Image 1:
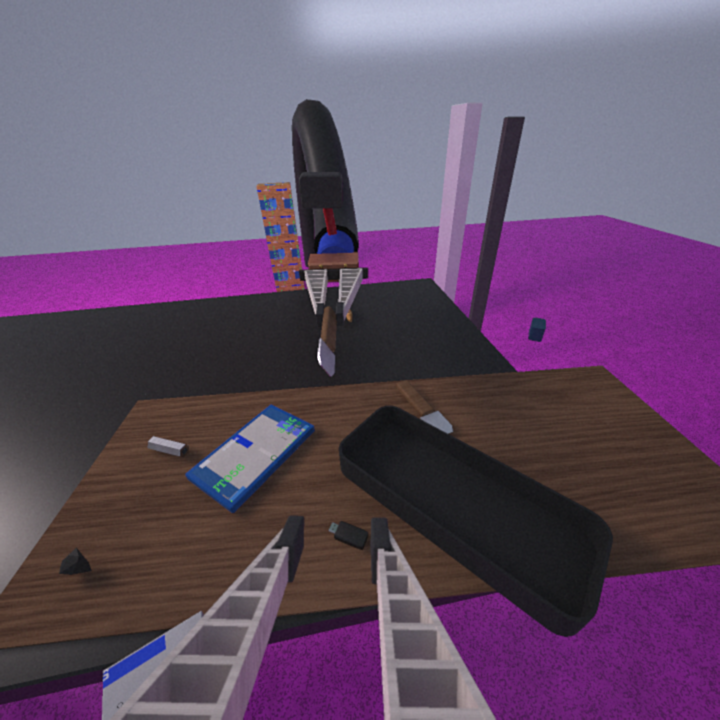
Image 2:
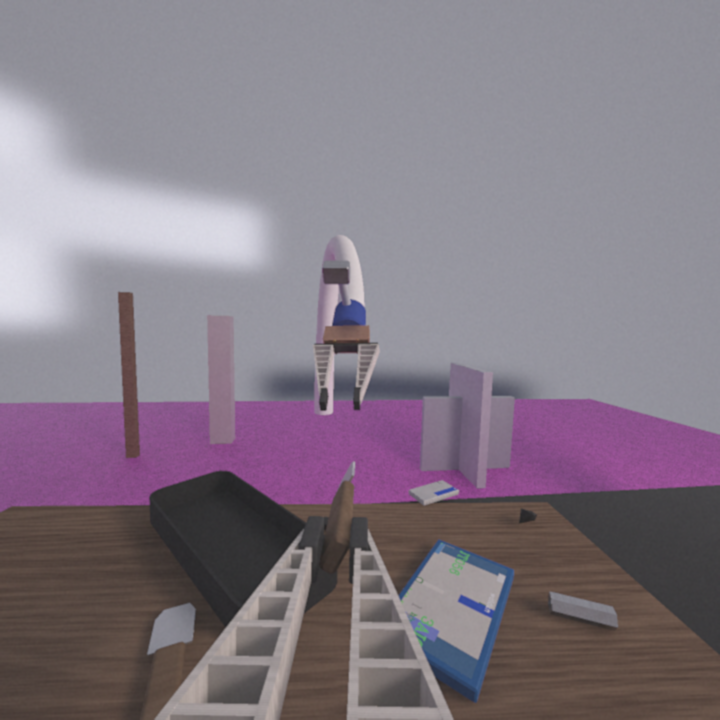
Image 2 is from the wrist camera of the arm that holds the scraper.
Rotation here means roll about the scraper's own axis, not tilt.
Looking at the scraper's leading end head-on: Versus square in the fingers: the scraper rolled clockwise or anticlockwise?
anticlockwise
